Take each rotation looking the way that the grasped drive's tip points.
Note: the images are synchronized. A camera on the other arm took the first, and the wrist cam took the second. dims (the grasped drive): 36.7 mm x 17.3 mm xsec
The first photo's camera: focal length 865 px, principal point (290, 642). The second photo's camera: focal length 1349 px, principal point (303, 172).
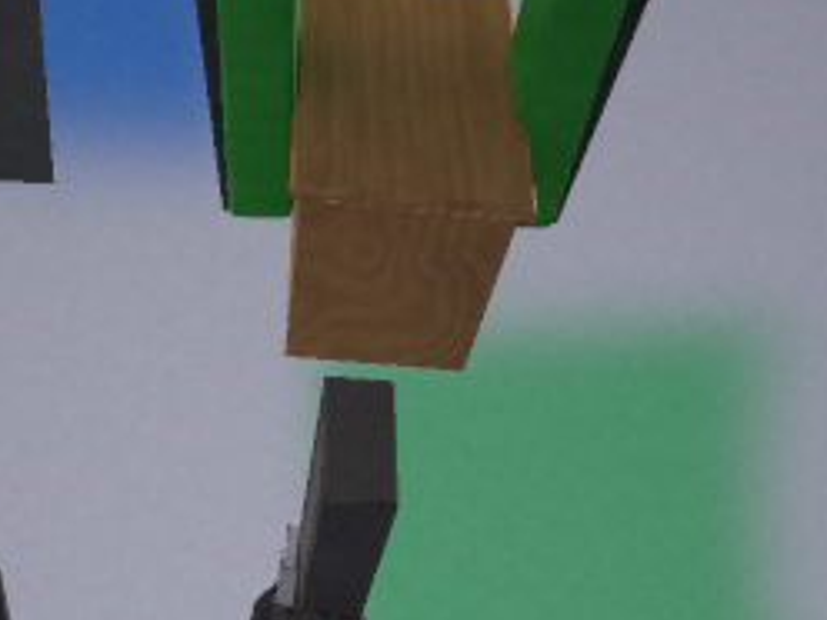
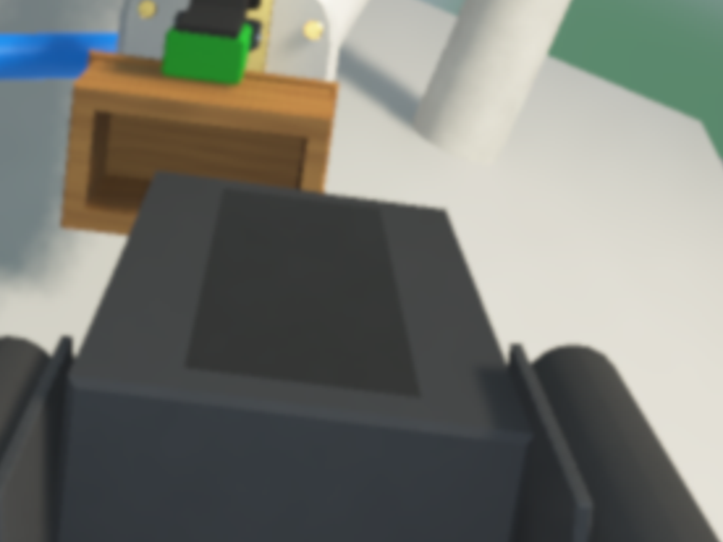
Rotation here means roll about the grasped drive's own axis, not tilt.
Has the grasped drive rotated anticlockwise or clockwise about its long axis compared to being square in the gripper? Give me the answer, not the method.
clockwise
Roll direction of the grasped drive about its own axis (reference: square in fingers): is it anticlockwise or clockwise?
clockwise
